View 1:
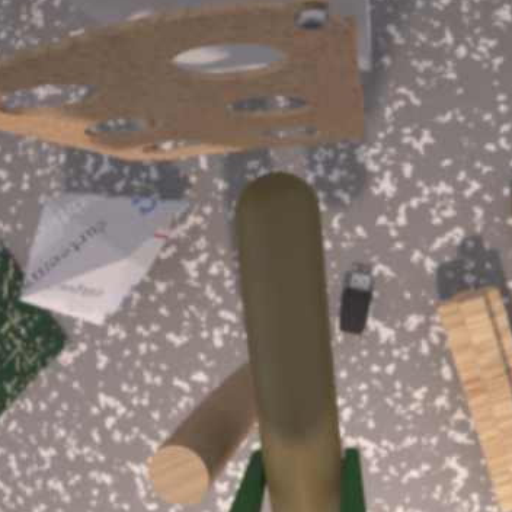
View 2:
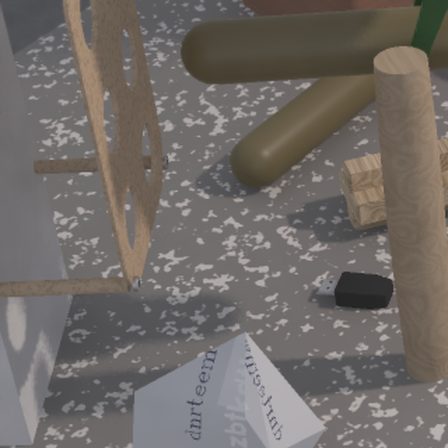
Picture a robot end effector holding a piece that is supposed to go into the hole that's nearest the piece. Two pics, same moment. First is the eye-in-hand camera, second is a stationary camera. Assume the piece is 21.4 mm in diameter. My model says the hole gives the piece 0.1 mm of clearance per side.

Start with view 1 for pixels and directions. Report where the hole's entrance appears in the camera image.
(268,107)
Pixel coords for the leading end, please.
(274,172)
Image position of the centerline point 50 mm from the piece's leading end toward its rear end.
(292,369)
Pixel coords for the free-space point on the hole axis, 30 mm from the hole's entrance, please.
(271,224)
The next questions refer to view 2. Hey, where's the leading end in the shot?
(181,54)
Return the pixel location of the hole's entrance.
(129,57)
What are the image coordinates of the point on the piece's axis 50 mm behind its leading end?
(333,44)
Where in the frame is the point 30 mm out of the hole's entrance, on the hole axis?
(220,54)
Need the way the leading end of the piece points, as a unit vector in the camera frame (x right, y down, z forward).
[-1.00, 0.08, -0.06]
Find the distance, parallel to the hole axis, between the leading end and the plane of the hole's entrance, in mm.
17.0 mm
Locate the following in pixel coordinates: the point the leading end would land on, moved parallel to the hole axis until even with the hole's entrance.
(130,56)
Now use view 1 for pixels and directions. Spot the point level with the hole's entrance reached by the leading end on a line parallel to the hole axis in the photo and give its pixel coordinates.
(272,107)
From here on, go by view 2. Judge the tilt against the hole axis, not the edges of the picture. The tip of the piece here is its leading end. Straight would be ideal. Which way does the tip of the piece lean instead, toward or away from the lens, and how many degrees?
Toward the lens, 2°
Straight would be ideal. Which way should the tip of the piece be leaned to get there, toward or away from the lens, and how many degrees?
Away from the lens, 2°
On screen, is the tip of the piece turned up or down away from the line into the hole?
down
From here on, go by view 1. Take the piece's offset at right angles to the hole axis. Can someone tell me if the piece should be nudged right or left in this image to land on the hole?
It should be nudged left.
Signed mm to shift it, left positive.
1.1 mm
